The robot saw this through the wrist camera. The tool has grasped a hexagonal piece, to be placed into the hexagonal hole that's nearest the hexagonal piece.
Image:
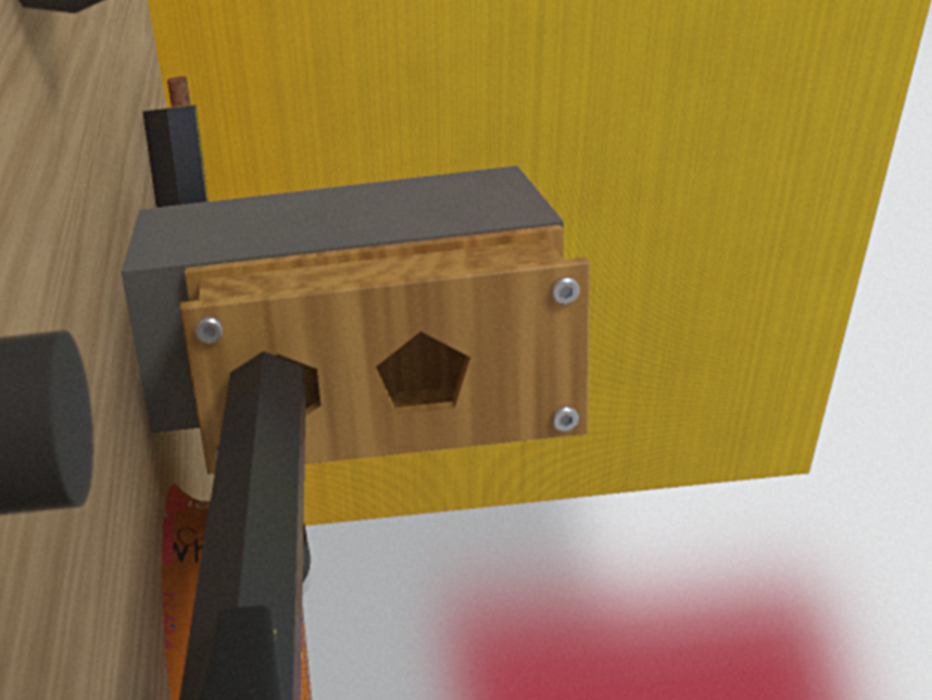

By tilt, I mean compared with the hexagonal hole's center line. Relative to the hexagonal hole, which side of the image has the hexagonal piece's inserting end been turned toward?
Right
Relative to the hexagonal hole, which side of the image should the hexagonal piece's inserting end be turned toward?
Left
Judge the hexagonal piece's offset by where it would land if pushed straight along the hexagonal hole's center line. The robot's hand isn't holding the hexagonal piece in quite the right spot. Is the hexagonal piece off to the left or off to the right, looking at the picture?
It's off to the left.
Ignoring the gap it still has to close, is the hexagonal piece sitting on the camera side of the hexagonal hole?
Yes
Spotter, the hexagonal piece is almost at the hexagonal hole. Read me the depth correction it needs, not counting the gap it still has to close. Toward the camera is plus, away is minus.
-1.6 mm
